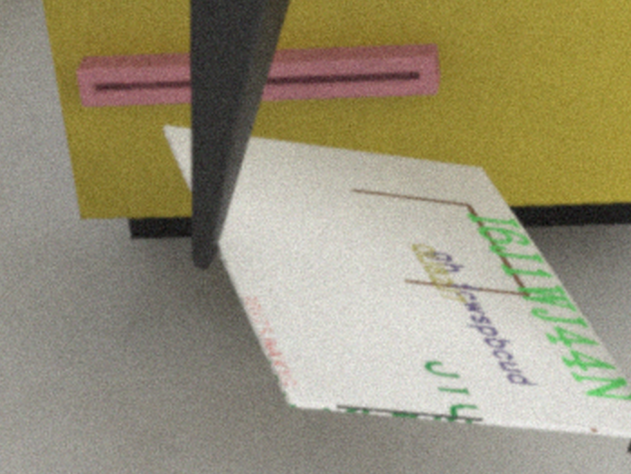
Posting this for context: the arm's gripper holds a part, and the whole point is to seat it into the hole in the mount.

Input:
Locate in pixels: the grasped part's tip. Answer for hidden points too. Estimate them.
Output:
(326, 149)

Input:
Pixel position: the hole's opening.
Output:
(256, 83)

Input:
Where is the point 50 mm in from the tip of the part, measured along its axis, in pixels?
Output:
(410, 294)

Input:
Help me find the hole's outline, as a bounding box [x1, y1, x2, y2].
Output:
[100, 73, 413, 92]

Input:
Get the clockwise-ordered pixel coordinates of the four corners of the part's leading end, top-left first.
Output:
(172, 126), (473, 166), (471, 171), (171, 131)

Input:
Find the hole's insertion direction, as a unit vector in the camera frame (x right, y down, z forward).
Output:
[0.07, -0.50, 0.86]

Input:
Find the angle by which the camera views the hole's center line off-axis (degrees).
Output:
28 degrees

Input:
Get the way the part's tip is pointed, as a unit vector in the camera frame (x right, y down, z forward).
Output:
[-0.30, -0.45, 0.84]

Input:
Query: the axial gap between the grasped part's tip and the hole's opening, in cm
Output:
1.6 cm

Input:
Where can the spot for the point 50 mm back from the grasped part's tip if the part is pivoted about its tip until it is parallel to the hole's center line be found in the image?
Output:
(282, 312)

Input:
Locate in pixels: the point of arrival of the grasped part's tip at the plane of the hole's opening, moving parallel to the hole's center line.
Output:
(337, 104)

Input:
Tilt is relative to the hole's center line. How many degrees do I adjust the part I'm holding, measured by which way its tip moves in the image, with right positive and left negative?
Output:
20°

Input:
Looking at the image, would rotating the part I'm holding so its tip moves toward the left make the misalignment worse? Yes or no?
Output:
Yes

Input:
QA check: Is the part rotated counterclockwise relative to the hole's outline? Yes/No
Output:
No

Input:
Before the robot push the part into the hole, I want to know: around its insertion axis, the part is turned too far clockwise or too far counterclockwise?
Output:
Too far clockwise

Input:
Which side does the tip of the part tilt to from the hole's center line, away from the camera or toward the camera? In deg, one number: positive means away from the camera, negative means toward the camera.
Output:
8

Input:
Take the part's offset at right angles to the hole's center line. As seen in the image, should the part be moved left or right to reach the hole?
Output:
Left

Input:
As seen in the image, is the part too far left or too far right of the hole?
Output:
Too far right
